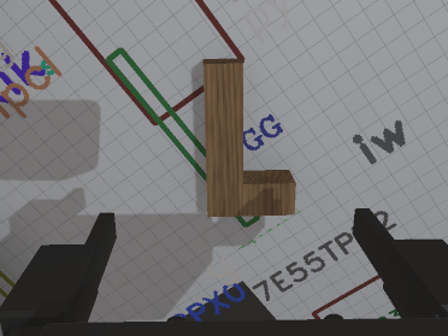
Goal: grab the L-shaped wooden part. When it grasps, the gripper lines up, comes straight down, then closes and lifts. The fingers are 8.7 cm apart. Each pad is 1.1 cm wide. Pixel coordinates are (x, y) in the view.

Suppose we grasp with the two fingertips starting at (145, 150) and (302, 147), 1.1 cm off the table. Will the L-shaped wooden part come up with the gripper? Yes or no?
Yes
